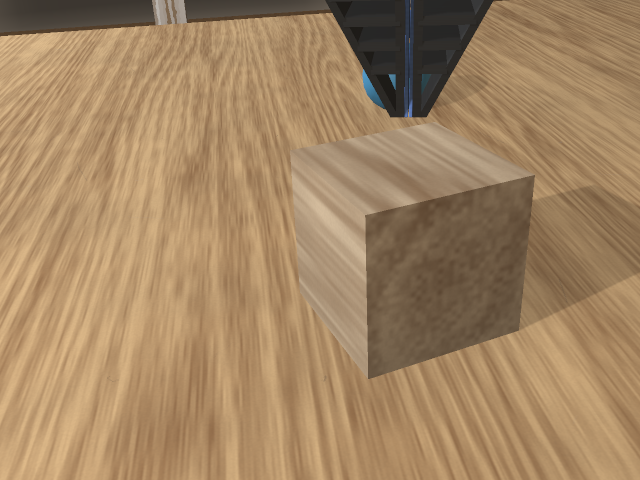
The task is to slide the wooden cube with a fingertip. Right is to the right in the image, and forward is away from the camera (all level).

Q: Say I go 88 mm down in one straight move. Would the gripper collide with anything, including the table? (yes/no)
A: yes
